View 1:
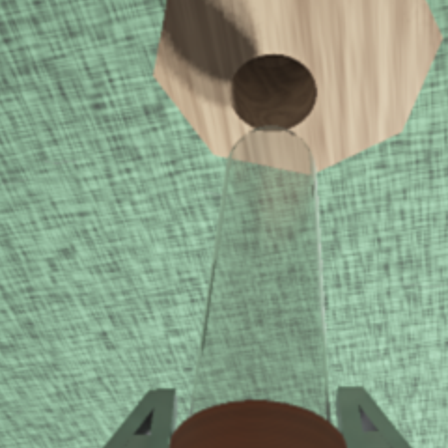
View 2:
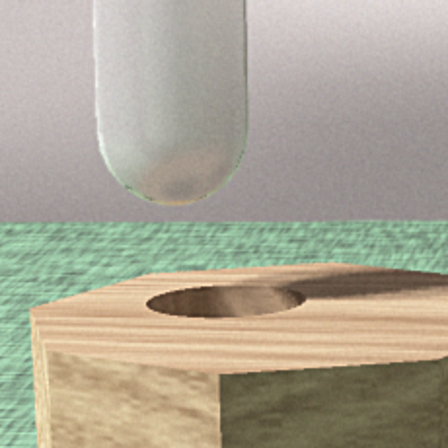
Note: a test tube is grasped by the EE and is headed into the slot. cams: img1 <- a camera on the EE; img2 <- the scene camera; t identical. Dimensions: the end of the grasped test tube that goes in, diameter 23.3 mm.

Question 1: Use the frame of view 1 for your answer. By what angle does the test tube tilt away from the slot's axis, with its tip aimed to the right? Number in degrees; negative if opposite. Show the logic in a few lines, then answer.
Tip at (271, 147)
50 mm back along its center line: (266, 278)
If it were straight, that would be at (275, 277)
The difference has a component of 9.7 px to the left
At about 4.83 px/mm, that's 9.7 / 4.83 = 2.0 mm
Its rear end leans asin(2.0 / 50) = 2° that way, so its tip points to the right
=> +2

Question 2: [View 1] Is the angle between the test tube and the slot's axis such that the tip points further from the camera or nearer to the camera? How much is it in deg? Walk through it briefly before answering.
Tip at (271, 147)
50 mm back along its center line: (266, 278)
If it were straight, that would be at (275, 277)
The difference has a component of 0.3 px further from the camera
At about 3.51 px/mm, that's 0.3 / 3.51 = 0.1 mm
Its rear end leans asin(0.1 / 50) = 0° that way
=> 0°

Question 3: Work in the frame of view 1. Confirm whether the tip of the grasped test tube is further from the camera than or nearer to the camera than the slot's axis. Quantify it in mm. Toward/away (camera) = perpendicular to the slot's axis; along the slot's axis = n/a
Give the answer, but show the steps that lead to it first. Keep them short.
View 1: tip at (271, 147), slot at (273, 94)
View 2: tip at (174, 203), slot at (226, 300)
Let g be the gap along the axis, d the offset away from view 1's camera, and s the offset to the right in view 1
s ≈ -0.9 mm
In view 1 it looks 14.2 mm out along the axis: 0.47 g + 0.88 d = 14.2
In view 2 it looks 15.3 mm out along the axis: 0.98 g + 0.07 d - 0.19 s = 15.3
Solving: g = 14.9 mm, d = 8.2 mm
=> 8.2 mm further
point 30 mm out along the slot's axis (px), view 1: (275, 152)
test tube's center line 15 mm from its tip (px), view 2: (172, 105)
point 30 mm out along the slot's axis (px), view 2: (219, 106)
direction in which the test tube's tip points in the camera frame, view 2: [0.02, 0.97, 0.25]
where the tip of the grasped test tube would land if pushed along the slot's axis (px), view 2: (178, 297)
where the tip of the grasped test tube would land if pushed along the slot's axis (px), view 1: (271, 119)

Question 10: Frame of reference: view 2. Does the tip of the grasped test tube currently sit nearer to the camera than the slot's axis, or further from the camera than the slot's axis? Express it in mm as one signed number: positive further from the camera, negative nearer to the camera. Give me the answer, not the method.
+3.7

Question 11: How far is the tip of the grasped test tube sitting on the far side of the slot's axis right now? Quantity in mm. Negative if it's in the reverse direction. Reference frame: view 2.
+3.7

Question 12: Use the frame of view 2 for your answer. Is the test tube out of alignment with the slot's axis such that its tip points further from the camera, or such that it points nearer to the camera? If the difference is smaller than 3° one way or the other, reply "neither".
neither
